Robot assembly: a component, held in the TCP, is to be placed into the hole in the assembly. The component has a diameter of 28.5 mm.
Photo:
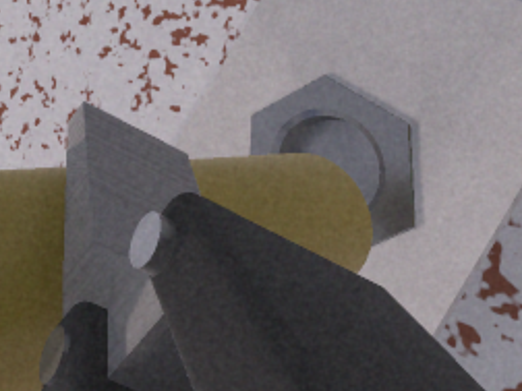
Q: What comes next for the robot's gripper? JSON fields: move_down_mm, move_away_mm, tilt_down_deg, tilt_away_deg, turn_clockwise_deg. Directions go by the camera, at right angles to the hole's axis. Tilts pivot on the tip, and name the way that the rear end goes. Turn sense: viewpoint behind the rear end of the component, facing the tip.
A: {"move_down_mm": -13.3, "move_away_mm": 12.0, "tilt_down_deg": -6, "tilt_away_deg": -7, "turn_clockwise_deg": 0}
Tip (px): x=308, y=217
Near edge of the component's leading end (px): x=372, y=228
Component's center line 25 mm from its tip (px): x=252, y=229
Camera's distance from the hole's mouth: 21.8 cm
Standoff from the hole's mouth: 51.2 mm
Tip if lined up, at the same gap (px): x=259, y=152
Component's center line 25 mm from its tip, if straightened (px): x=267, y=217
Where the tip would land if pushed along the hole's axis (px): x=367, y=217
